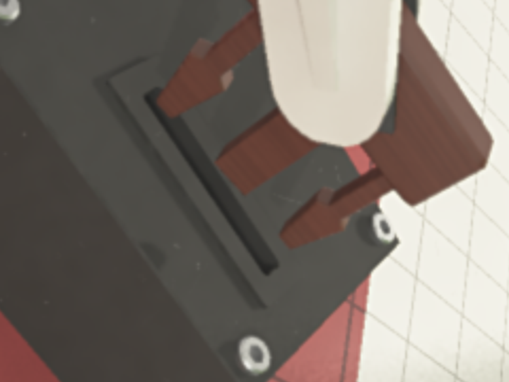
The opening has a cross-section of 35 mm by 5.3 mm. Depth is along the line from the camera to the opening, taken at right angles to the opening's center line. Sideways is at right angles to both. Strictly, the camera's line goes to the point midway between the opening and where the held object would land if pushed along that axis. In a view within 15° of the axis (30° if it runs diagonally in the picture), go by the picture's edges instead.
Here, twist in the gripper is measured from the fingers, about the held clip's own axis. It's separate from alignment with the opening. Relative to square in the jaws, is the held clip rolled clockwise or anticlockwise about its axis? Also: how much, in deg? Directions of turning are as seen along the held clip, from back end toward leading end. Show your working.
Across its leading end, its midline runs from [161, 92] to [295, 242]
Square in the fingers, that would run from [161, 92] to [295, 242]
So it's rolled about 0°
=> 0°
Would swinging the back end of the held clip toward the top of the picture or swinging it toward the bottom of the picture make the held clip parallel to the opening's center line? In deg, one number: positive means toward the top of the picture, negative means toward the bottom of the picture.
1
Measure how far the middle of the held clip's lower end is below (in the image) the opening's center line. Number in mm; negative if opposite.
0.1
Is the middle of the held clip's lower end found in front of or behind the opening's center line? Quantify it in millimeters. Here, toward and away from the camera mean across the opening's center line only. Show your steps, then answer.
Leading end at [232, 172], opening at [215, 185]
Gap along the axis ≈ 9.0 mm
Pushed straight in, it lands at [201, 195]
Its miss has a component of 17.6 px toward the viewer
Scale that way ≈ 3.99 px/mm
Offset = 17.6 / 3.99 = 4.4 mm
=> 4.4 mm in front
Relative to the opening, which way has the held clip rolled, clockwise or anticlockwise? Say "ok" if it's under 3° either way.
anticlockwise
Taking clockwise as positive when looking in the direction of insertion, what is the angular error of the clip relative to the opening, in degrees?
-15°
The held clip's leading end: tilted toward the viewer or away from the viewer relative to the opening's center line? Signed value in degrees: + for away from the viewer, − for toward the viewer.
-2
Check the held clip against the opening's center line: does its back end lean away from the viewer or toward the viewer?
away
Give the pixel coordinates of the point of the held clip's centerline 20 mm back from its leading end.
[317, 111]
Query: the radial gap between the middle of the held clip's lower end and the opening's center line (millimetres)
4.4
